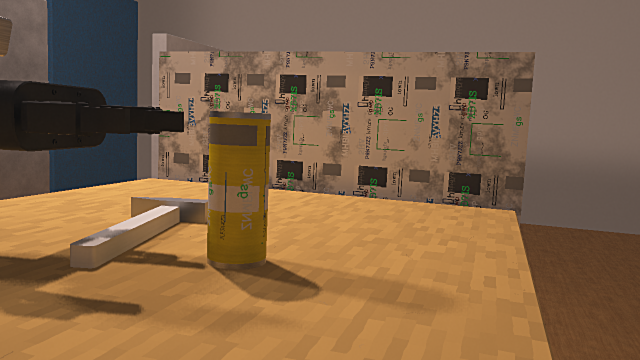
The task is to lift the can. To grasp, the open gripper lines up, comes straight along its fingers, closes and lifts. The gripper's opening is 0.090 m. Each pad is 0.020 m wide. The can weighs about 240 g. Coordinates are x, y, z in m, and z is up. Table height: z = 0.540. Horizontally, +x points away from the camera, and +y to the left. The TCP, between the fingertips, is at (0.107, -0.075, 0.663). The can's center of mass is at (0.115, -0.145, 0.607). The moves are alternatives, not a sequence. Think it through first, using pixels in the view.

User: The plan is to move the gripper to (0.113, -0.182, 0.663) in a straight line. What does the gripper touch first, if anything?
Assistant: Path of the gripper's tip: (157, 121) to (281, 127)
Height above the table: 0.123 m to 0.123 m
Nothing is in the way.
Answer: Nothing

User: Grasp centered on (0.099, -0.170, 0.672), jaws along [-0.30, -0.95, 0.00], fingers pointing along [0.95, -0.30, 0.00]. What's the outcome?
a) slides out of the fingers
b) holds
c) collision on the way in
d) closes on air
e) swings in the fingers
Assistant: Open fingertips: (218, 114) and (316, 118)
Their height above the table: 0.132 m
Way in: a finger hits the can at (211, 124).
Answer: c
